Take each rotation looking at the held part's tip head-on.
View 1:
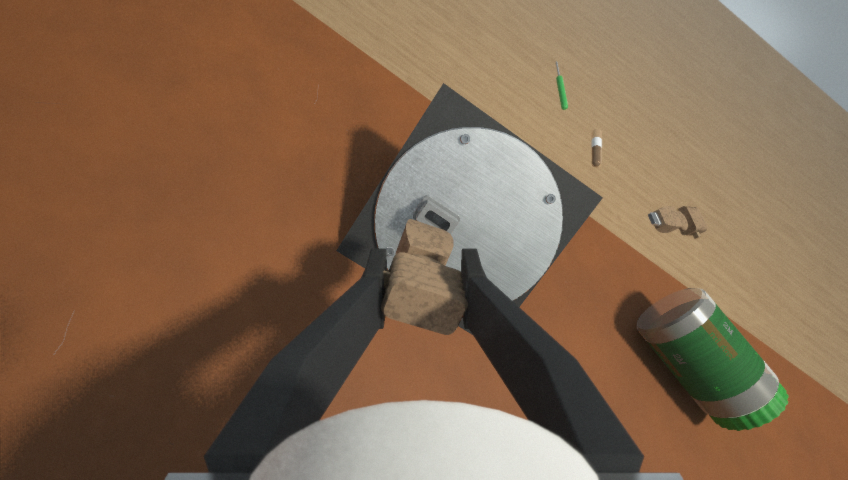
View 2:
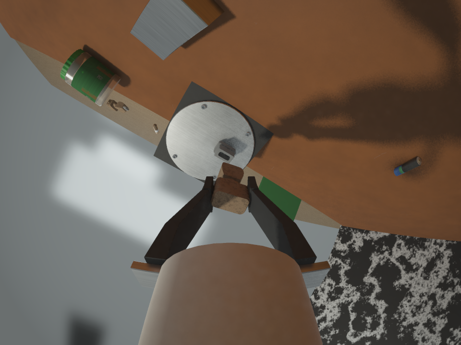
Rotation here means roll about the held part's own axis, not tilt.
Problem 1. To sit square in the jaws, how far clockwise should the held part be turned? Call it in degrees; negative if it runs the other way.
20.0
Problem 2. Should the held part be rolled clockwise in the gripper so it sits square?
Yes
